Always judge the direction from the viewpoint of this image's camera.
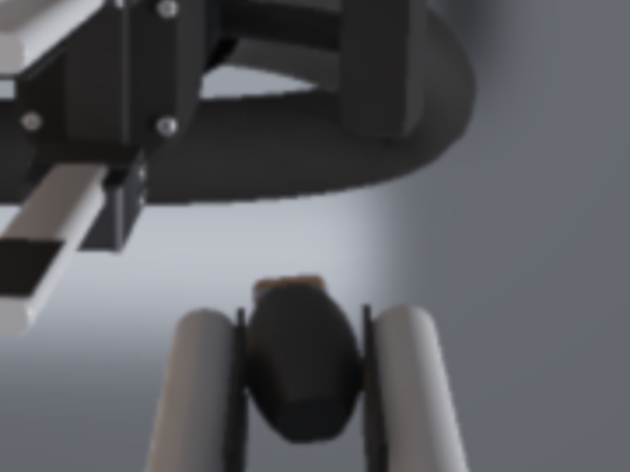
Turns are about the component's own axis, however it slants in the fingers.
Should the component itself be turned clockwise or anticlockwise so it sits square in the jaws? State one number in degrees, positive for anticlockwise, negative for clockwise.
-2
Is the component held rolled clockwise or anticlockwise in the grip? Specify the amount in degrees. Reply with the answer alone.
2 degrees anticlockwise
